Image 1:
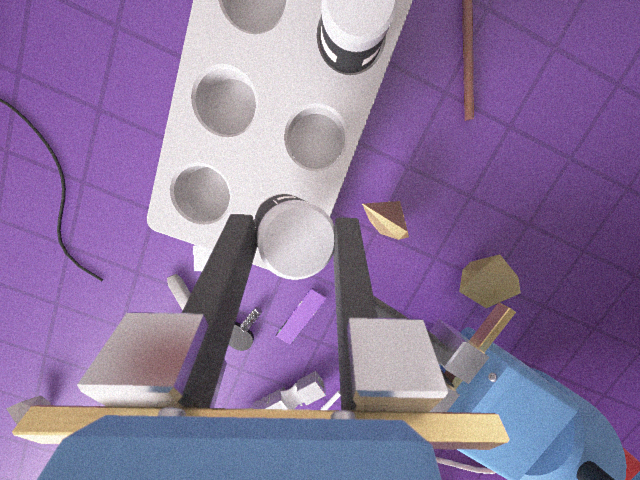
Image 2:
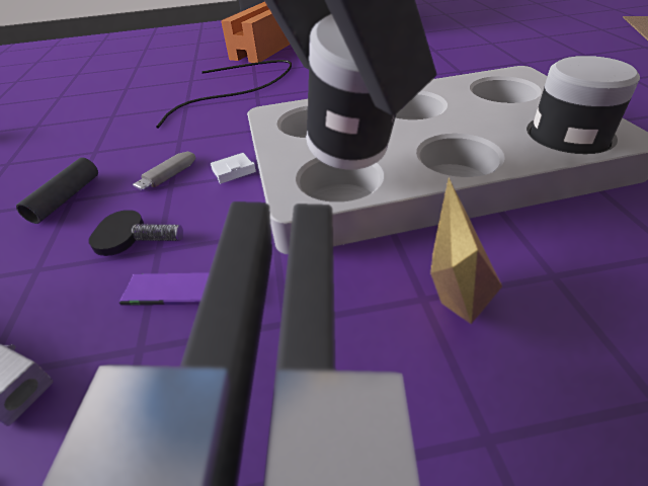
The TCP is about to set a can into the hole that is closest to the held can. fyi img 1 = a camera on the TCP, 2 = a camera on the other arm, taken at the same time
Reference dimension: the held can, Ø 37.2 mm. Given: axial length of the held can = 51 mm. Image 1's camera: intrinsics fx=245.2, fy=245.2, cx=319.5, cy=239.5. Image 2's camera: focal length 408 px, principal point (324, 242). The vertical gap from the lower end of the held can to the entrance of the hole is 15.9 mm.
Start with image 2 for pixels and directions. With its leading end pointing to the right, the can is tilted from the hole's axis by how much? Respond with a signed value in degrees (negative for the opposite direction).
-7

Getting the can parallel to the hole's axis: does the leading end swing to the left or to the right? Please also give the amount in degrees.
7° right

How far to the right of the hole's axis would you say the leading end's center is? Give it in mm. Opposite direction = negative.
4

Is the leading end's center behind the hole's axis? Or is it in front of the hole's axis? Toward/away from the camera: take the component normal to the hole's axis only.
behind

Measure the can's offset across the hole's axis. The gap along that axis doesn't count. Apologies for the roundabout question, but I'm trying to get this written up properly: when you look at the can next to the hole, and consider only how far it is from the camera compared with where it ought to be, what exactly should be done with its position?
Move it closer to the camera

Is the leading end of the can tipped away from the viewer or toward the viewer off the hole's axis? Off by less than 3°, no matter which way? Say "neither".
away

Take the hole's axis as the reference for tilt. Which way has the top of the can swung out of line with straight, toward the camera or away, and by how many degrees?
Toward the camera, 15°

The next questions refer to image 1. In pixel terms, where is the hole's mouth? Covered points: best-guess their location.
(286, 225)

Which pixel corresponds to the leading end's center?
(282, 222)

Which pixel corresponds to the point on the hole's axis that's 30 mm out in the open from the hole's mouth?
(279, 233)

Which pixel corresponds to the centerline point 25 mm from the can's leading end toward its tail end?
(289, 230)

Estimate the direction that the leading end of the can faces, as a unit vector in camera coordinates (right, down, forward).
[-0.29, -0.26, 0.92]

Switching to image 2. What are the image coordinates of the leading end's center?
(346, 142)

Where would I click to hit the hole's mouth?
(339, 175)

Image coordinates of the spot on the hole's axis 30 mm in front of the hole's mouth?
(336, 116)

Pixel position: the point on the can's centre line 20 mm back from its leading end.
(352, 106)

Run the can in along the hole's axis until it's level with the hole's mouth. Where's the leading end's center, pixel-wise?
(347, 172)

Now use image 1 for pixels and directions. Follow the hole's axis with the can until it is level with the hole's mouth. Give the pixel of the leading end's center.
(286, 218)

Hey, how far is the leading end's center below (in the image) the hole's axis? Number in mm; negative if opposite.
-5
